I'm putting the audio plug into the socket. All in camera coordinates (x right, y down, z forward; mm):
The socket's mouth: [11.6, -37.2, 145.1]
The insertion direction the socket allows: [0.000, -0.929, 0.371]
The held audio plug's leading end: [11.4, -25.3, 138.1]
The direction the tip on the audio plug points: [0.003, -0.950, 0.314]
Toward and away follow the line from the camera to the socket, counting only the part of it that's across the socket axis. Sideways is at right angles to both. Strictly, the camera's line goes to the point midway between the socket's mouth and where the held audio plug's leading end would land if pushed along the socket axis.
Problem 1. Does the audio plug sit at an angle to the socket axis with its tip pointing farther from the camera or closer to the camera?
Closer
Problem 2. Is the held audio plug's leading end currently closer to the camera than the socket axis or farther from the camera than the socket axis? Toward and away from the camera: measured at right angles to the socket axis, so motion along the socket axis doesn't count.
Closer
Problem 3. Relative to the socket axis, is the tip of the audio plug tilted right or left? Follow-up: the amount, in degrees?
Right, 1°
